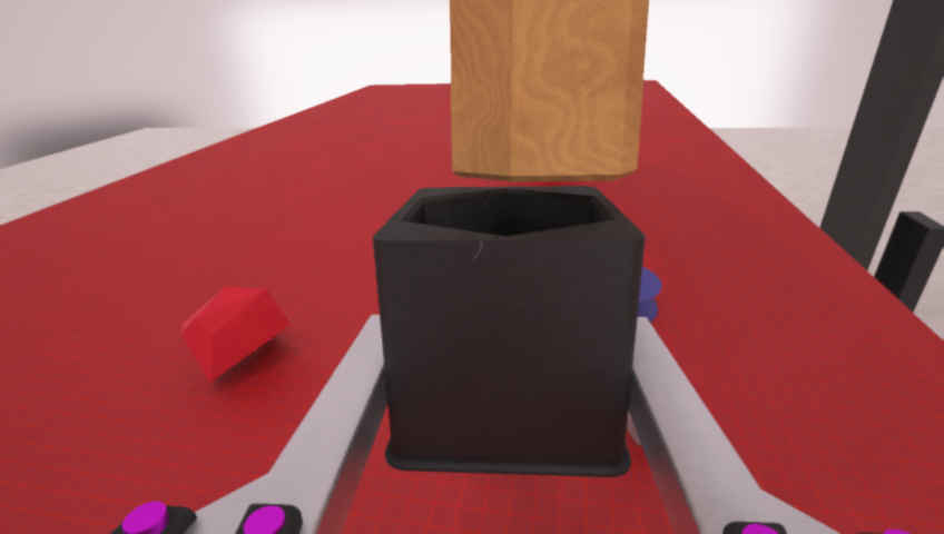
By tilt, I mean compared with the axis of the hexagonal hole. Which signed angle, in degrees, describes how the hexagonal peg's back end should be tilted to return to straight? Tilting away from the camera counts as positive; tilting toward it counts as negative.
-5°

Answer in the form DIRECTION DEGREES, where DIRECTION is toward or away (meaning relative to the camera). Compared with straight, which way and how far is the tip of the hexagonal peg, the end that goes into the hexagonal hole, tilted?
toward 5

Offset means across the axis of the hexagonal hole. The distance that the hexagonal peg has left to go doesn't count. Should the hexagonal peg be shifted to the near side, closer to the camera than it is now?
Yes

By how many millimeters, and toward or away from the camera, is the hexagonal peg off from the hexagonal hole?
5 mm away from the camera.

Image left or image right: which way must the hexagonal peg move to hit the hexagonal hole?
Image left
